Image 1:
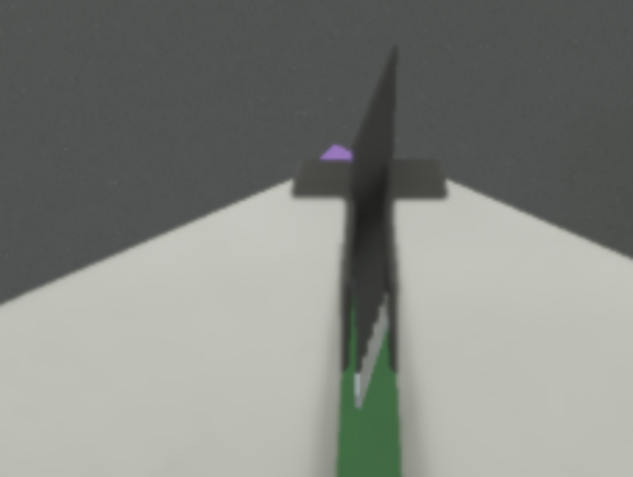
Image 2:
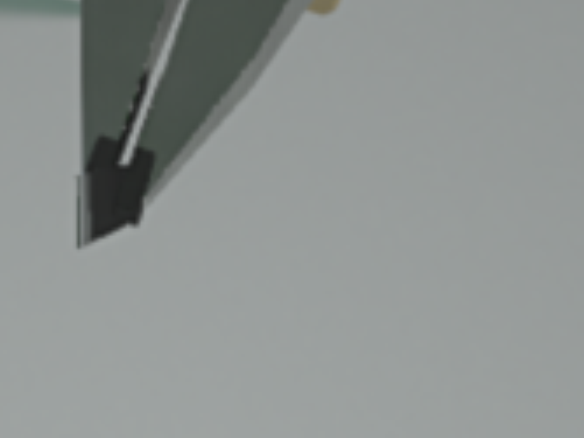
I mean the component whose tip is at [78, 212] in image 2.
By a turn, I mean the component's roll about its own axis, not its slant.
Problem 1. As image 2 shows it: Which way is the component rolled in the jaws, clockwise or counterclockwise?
counterclockwise

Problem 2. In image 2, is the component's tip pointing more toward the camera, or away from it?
toward
